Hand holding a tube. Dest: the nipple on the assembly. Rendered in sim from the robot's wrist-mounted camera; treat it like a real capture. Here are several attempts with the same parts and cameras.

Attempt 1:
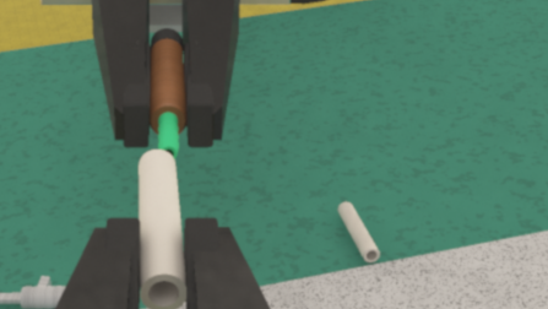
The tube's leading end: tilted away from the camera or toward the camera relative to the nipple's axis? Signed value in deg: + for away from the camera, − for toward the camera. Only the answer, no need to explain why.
0

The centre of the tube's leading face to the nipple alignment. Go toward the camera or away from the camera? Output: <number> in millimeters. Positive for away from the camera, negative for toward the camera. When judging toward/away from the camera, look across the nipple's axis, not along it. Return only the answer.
+1.5

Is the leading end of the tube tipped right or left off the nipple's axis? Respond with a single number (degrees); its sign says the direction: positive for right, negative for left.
-2

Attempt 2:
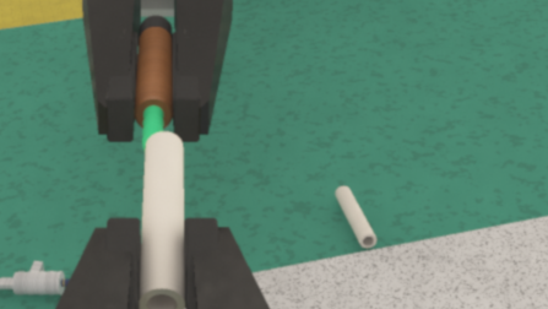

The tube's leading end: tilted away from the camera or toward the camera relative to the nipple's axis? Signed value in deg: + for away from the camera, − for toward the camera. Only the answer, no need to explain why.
-7

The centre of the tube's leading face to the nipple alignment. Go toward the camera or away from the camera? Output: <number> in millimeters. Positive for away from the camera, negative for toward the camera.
+2.8

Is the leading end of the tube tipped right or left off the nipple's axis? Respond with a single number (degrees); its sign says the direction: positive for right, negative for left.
0
